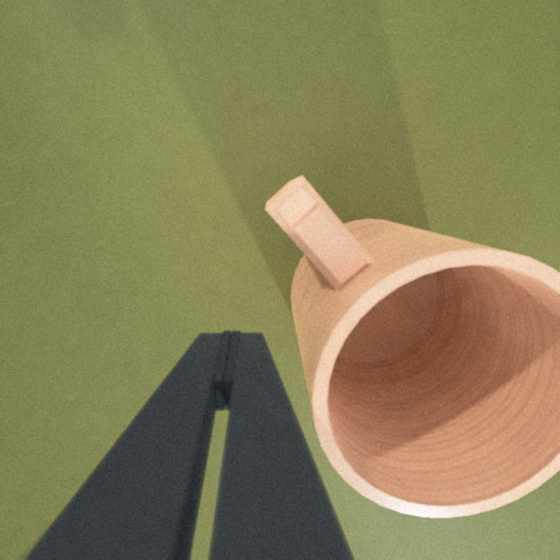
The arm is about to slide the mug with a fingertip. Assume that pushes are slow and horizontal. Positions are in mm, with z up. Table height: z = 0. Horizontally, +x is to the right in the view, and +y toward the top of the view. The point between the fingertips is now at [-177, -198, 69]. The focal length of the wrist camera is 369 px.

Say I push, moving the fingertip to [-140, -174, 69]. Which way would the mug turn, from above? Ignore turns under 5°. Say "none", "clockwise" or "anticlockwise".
clockwise
